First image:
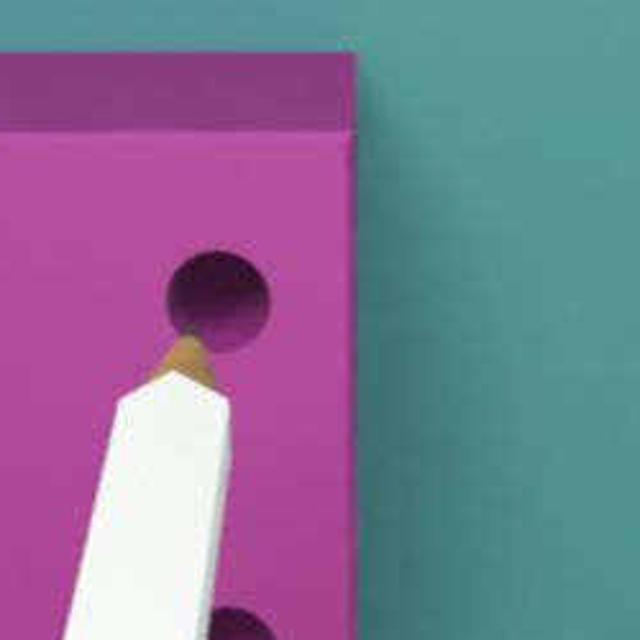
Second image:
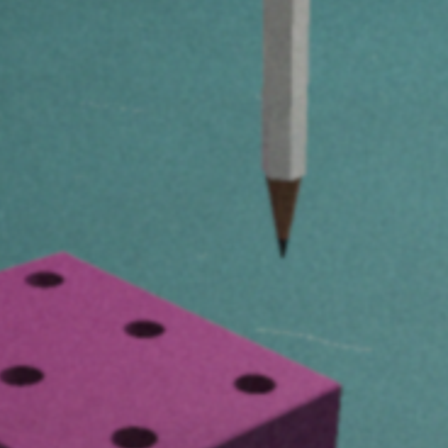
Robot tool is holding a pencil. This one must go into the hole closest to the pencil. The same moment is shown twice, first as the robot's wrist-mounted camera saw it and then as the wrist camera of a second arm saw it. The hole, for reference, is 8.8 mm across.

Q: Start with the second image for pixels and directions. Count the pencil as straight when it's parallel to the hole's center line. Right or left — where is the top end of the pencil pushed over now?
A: It is pushed over to the left.
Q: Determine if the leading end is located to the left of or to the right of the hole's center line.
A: right
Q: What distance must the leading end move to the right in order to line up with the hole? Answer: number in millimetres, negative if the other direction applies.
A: -3.8
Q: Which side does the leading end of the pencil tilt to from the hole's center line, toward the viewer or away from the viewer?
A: away
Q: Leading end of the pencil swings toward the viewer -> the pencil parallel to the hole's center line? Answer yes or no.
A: yes
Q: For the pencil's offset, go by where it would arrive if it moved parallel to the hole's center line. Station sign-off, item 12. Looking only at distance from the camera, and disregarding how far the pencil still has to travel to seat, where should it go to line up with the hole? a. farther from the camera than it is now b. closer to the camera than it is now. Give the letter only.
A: b
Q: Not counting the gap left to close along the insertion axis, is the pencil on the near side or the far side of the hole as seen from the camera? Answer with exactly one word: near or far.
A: far
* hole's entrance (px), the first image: (218, 302)
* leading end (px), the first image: (193, 329)
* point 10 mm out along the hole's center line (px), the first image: (211, 340)
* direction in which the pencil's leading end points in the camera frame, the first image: [0.02, -0.55, 0.83]
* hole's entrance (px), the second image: (254, 384)
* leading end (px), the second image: (282, 257)
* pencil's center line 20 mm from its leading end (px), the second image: (283, 160)
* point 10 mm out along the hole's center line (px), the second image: (257, 339)
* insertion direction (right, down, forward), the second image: [-0.10, 0.87, 0.48]
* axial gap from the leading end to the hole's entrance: 25.8 mm
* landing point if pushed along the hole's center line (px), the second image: (274, 374)
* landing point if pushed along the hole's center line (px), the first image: (214, 231)
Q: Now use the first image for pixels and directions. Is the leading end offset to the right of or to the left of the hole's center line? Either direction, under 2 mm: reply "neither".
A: neither
